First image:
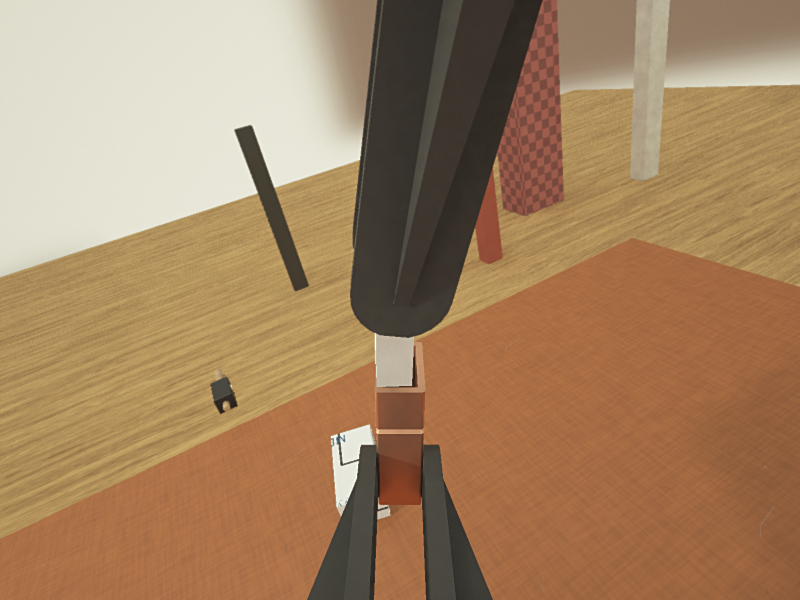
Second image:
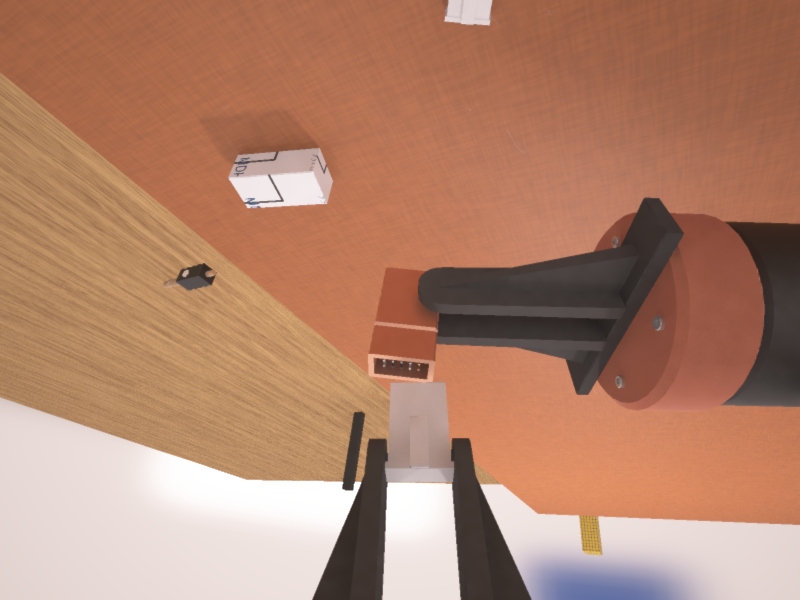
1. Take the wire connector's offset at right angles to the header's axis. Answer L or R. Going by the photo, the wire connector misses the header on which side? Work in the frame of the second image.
R
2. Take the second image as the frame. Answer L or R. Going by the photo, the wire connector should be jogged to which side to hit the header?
L
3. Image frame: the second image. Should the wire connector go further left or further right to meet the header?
left
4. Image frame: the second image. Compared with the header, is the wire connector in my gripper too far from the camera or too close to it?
It's too far from the camera.
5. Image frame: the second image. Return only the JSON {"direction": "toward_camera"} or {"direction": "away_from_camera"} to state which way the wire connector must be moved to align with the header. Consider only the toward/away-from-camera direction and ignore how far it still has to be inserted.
{"direction": "toward_camera"}
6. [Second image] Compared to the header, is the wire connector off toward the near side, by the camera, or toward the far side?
Toward the far side, 1.8 mm.
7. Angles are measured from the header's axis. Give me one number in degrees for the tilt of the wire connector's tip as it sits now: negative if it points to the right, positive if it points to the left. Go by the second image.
+6°
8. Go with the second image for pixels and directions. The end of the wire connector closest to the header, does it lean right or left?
It leans left.
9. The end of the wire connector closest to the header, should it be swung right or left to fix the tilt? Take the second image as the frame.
It should be swung right.
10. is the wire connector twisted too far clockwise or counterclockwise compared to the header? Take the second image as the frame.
counterclockwise
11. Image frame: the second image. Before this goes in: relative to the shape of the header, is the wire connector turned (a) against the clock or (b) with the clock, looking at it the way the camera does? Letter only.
a
